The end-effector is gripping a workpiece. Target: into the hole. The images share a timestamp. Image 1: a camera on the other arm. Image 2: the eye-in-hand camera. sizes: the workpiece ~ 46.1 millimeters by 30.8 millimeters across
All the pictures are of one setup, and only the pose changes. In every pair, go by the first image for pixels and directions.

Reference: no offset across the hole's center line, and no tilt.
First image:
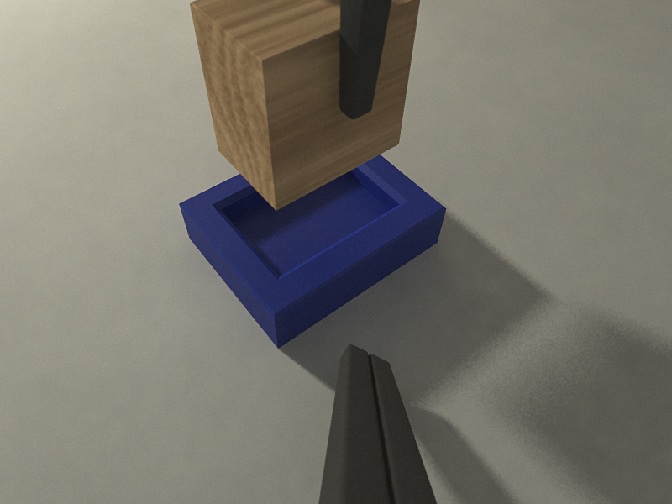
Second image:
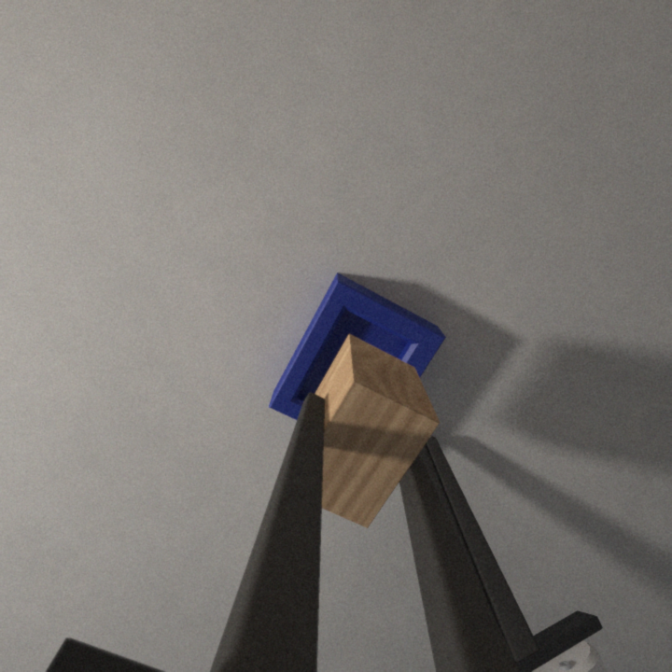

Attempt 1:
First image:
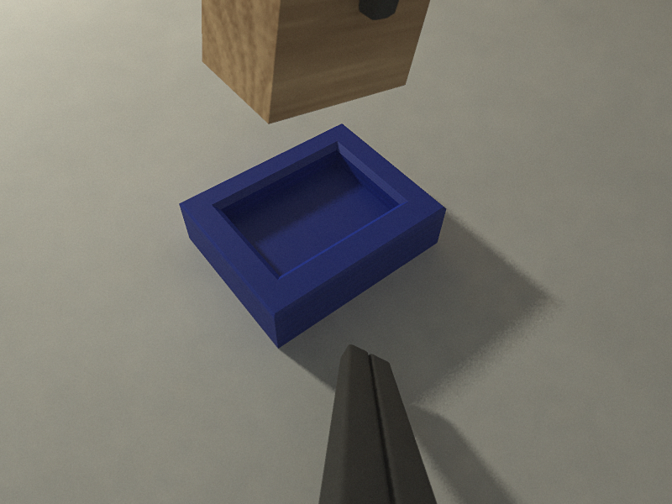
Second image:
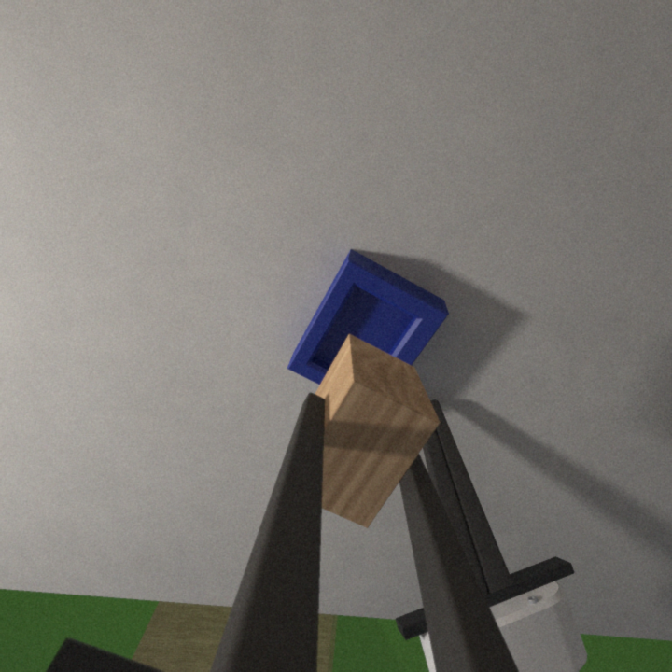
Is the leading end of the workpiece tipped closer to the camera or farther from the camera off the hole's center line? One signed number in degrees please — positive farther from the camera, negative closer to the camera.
-5

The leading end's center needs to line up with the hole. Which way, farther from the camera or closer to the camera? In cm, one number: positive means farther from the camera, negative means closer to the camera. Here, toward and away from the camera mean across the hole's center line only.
-0.05

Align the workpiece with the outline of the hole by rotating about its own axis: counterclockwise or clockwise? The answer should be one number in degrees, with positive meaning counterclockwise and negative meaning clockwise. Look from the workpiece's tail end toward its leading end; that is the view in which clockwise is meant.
0
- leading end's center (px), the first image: (307, 74)
